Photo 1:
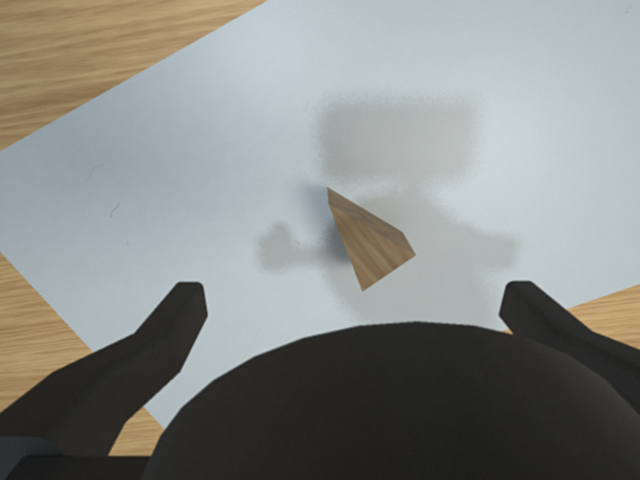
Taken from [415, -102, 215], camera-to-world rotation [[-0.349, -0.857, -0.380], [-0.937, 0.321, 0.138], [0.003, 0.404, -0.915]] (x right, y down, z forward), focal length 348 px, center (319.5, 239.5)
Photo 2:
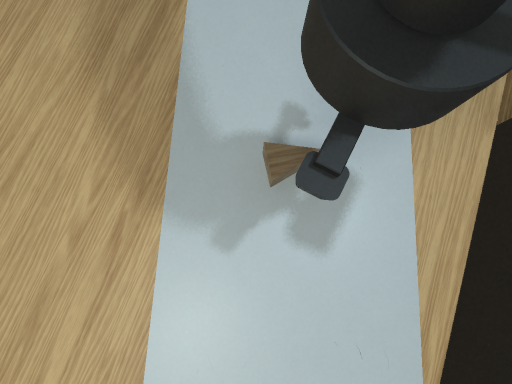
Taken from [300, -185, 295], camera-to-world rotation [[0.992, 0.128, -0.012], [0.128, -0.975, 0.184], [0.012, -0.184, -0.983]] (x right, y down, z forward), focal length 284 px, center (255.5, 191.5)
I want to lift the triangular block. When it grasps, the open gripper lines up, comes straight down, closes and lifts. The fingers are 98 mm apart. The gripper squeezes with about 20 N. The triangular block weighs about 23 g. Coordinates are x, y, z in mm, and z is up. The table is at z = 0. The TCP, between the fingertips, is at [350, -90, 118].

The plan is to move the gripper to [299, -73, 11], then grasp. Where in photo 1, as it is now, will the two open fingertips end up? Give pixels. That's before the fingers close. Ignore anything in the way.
[266, 277] and [411, 277]

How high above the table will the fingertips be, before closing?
11 mm

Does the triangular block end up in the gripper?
No.
